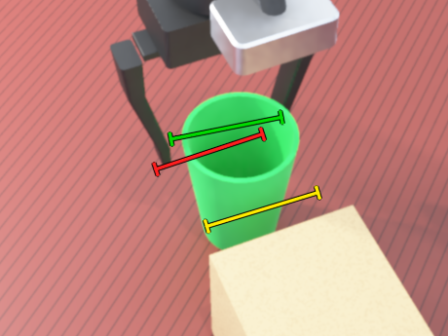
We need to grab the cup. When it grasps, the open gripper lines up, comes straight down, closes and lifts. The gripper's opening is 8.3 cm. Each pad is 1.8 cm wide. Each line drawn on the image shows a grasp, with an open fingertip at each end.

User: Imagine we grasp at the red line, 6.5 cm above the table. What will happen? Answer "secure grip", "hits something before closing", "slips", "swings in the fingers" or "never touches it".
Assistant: hits something before closing
